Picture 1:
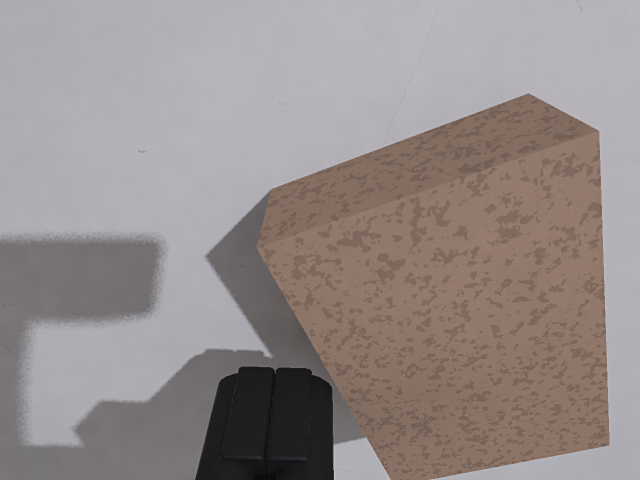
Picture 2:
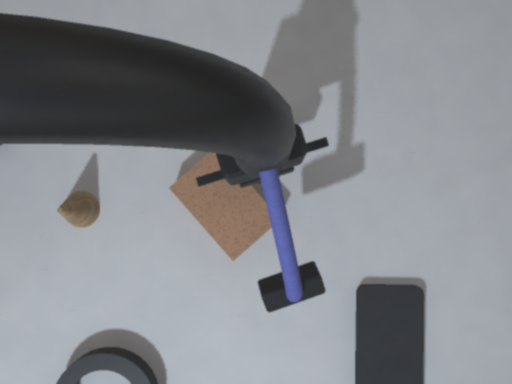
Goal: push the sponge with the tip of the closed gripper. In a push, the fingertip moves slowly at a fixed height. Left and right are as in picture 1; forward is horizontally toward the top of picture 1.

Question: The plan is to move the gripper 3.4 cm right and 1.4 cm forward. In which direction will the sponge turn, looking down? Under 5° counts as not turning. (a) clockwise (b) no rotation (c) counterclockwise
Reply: b
